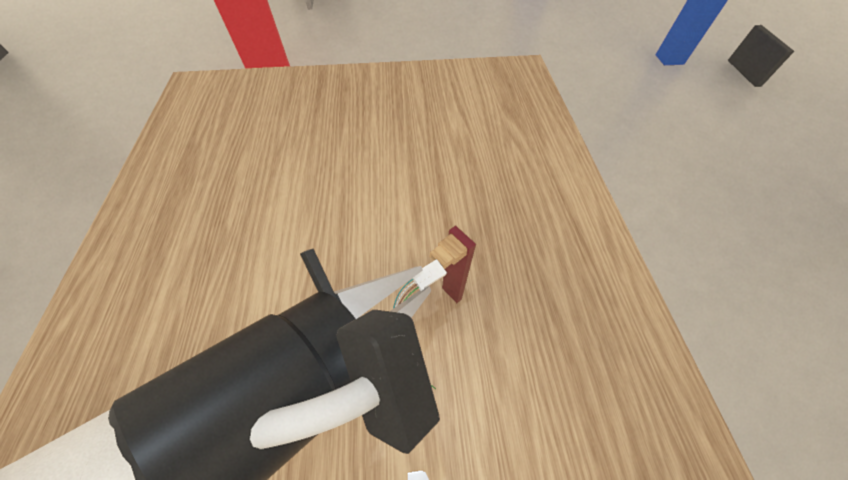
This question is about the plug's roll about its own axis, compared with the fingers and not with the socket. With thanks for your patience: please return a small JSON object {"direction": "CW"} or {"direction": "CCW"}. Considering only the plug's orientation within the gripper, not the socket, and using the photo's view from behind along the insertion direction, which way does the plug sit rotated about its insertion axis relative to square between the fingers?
{"direction": "CCW"}
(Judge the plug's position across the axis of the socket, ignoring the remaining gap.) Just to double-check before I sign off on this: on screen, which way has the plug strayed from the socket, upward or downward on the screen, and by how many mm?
Downward, 6.0 mm
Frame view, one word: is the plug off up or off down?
down
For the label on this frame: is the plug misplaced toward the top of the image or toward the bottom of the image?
Bottom
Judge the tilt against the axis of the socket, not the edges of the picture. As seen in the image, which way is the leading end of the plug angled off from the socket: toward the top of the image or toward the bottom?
bottom
